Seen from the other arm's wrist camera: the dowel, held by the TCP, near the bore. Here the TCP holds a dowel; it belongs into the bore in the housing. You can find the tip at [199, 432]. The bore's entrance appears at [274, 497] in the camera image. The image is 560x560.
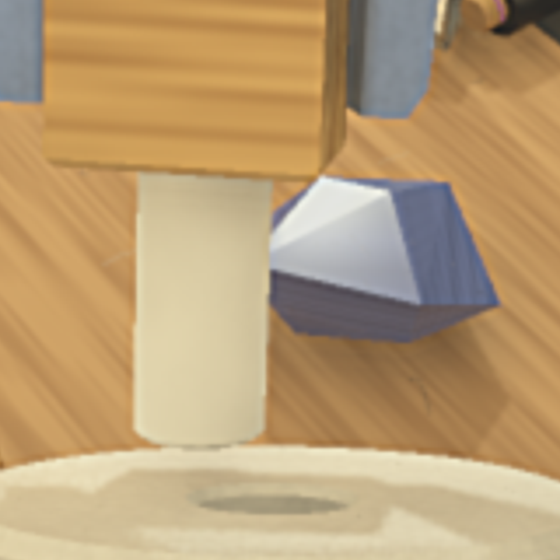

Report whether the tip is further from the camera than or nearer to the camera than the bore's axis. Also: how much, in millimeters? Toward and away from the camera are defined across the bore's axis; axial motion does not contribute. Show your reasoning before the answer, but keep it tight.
Tip at [199, 432], bore at [274, 497]
Gap along the axis ≈ 2.8 mm
Pushed straight in, it lands at [198, 476]
Its miss has a component of 20.6 px further from the camera
Scale that way ≈ 2.81 px/mm
Offset = 20.6 / 2.81 = 7.3 mm
Answer: 7.3 mm further
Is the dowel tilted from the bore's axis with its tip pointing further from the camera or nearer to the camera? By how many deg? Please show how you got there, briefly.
If it were straight, the dowel would be seen about 82° from end-on
It's seen about 73° from end-on
Its back end leans 82 - 73 = 9° nearer to the camera, so its tip points further from the camera
Answer: 9 degrees further
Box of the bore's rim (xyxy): [196, 484, 352, 512]
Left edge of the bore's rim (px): [196, 497]
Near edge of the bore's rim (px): [276, 512]
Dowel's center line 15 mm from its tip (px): [205, 196]
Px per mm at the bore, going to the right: 17.1
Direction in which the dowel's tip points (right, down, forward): [-0.06, 0.98, 0.21]
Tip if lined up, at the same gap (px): [276, 450]
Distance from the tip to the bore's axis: 8.7 mm
